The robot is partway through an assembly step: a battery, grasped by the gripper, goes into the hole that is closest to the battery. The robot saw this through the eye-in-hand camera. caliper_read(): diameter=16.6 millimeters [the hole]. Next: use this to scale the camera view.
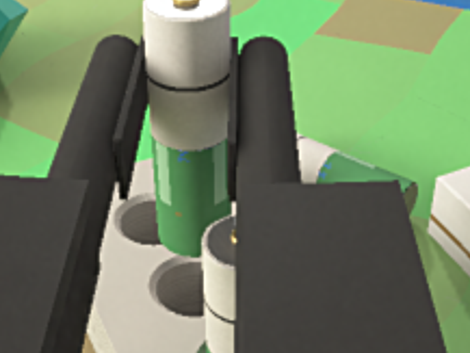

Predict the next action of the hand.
It's lined up and straight, so slide it straight in.
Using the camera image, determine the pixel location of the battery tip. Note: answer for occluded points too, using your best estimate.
[195, 234]
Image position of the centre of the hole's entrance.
[195, 283]
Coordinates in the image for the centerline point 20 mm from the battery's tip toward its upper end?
[191, 152]
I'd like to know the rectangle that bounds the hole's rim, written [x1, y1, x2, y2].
[155, 257, 235, 312]
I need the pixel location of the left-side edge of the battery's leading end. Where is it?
[158, 235]
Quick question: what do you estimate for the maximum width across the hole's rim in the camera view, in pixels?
81
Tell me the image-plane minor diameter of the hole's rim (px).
55
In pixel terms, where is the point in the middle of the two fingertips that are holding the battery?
[190, 62]
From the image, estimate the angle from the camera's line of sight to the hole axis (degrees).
45
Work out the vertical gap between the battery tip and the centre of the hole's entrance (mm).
14.9
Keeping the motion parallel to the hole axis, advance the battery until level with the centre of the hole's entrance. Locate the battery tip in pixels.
[198, 286]
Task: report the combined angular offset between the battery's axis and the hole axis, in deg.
0
